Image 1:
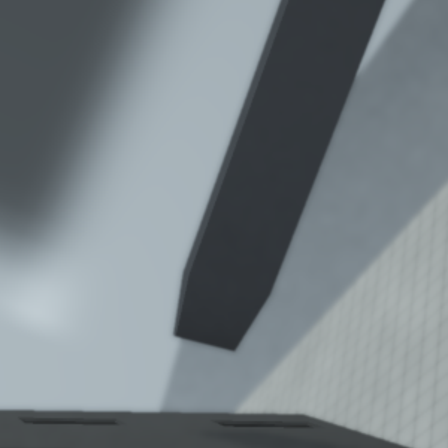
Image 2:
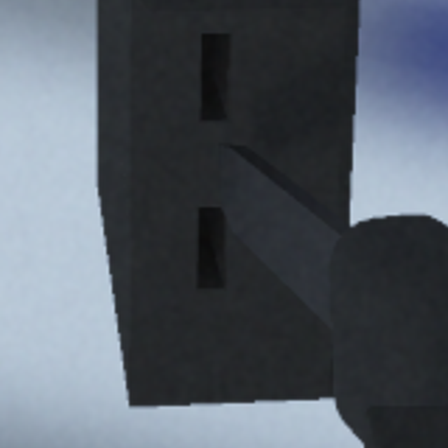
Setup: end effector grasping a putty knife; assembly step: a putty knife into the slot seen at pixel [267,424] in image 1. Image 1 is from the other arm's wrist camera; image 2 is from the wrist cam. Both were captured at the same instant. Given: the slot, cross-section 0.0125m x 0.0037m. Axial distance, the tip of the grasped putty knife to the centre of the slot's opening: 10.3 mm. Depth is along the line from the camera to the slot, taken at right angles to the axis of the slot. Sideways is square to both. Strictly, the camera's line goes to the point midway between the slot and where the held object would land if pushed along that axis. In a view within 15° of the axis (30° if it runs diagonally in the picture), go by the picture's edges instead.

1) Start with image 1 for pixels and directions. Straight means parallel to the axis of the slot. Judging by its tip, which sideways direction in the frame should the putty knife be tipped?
Right
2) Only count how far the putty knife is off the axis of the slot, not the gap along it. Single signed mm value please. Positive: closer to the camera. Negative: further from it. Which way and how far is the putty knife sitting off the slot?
3.9
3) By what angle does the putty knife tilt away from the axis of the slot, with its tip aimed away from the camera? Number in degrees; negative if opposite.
1.1
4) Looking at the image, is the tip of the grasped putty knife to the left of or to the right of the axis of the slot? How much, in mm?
left, 8.3 mm
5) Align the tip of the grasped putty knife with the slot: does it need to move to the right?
yes
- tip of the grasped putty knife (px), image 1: (203, 344)
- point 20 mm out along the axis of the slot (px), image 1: (282, 268)
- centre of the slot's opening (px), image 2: (215, 78)
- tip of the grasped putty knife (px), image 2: (223, 175)
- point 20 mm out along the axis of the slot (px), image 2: (237, 142)
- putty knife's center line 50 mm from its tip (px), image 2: (357, 291)
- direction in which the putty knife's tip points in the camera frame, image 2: [-0.20, -0.08, 0.98]
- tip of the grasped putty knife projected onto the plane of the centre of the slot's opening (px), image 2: (212, 141)
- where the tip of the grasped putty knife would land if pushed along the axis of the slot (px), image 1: (196, 422)
